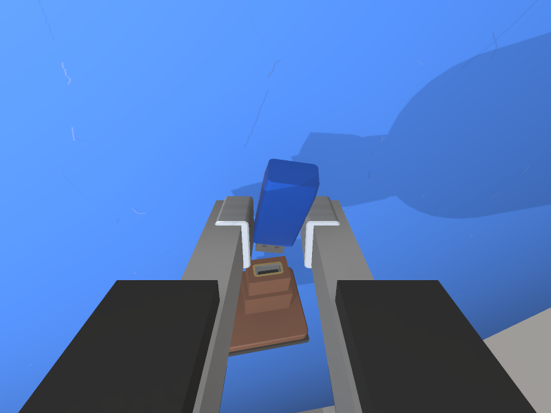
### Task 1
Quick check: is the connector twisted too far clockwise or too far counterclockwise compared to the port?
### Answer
clockwise
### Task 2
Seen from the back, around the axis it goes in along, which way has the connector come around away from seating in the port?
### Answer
Clockwise
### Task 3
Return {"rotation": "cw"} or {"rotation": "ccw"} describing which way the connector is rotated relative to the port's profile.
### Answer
{"rotation": "cw"}
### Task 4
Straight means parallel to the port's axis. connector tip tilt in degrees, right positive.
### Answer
-6
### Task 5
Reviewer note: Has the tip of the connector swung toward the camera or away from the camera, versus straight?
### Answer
The tip has swung 7° away from the camera.
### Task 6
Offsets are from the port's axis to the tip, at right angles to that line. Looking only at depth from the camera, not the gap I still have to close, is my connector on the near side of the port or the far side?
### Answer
It's on the far side.
